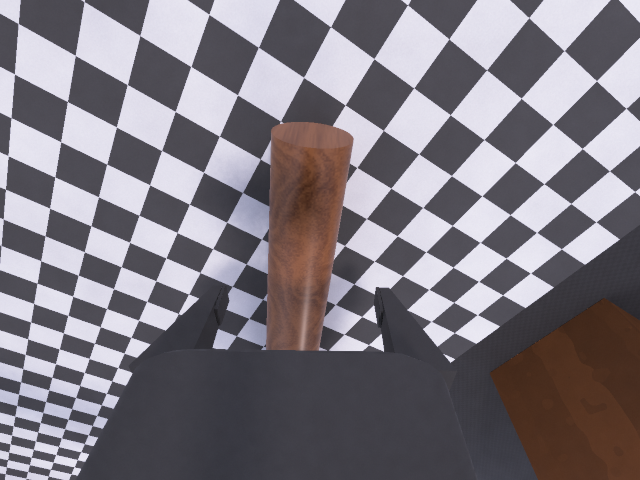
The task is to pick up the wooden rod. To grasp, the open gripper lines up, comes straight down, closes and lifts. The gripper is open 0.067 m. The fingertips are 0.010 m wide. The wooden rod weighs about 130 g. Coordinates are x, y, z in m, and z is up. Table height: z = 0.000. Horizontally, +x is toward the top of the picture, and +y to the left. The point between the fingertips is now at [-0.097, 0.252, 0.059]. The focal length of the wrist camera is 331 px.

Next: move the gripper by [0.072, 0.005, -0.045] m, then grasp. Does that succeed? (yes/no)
no
